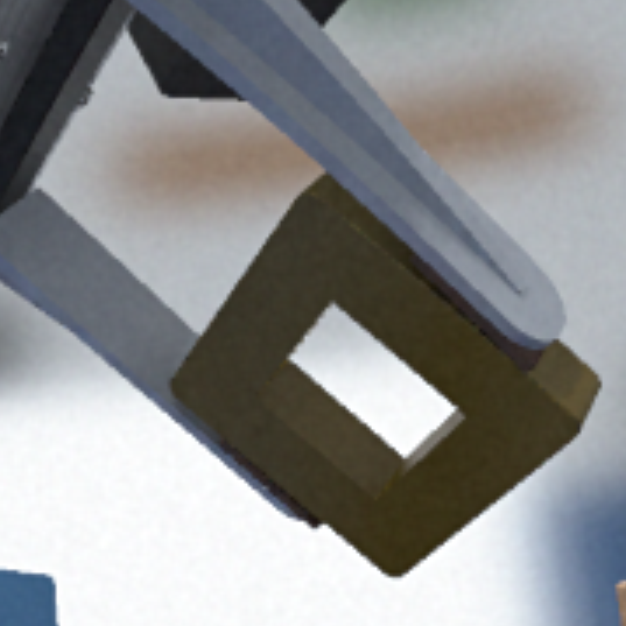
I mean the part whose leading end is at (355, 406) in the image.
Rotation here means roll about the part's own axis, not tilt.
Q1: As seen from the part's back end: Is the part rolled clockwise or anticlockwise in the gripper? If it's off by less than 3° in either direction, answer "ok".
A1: Clockwise
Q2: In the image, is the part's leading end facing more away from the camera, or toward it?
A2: Toward
